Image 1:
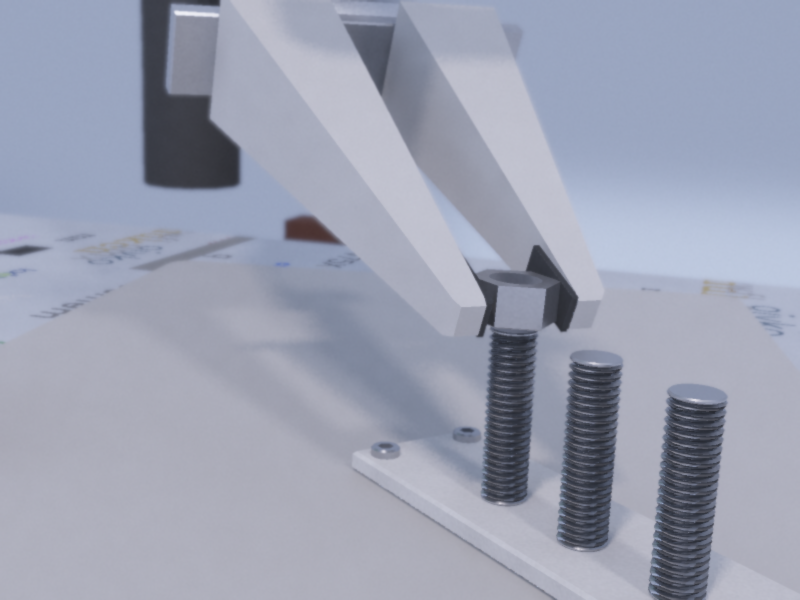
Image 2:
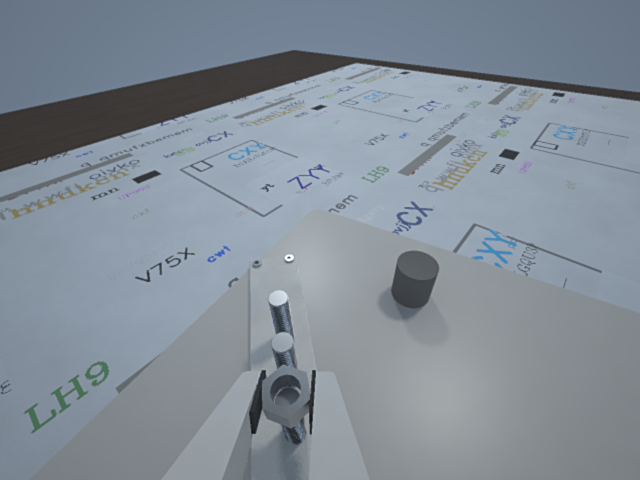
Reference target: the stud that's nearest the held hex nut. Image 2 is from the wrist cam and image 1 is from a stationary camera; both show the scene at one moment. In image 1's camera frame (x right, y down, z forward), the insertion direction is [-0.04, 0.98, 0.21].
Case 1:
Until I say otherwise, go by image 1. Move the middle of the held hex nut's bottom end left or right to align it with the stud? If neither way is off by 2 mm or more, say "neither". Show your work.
Lower end at (511, 319), stud at (514, 327)
Gap along the axis ≈ 1.5 mm
Pushed straight on, it lands at (510, 326)
Its miss has a component of 3.6 px left
Scale that way ≈ 5.0 px/mm
Offset = 3.6 / 5.0 = 0.7 mm
Answer: neither

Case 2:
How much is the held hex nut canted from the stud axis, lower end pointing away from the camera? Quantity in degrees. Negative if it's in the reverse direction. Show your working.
If it were straight, the held hex nut would be seen about 77° from end-on
It's seen about 76° from end-on
Its top leans 77 - 76 = 1° towards the camera, so its lower end points away from the camera
Answer: 1

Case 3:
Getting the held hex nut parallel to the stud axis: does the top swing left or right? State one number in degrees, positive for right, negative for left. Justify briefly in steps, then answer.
Lower end at (511, 319)
10 mm back along its center line: (516, 271)
If it were straight, that would be at (514, 270)
The difference has a component of 2.1 px right
At about 5.05 px/mm, that's 2.1 / 5.05 = 0.4 mm
Its top leans asin(0.4 / 10) = 2° that way, so its lower end points left
Answer: -2

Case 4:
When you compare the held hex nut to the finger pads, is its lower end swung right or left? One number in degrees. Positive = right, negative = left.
-2

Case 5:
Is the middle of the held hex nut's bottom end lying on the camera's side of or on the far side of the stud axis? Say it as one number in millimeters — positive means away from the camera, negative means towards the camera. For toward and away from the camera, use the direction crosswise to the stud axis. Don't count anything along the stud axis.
0.3
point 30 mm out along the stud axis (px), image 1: (523, 178)
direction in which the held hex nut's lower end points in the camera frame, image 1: [-0.08, 0.97, 0.23]
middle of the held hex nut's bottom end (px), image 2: (288, 400)
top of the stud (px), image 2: (287, 400)
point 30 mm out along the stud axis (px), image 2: (277, 360)
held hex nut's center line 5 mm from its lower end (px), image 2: (286, 394)
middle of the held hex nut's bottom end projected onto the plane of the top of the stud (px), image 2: (289, 402)
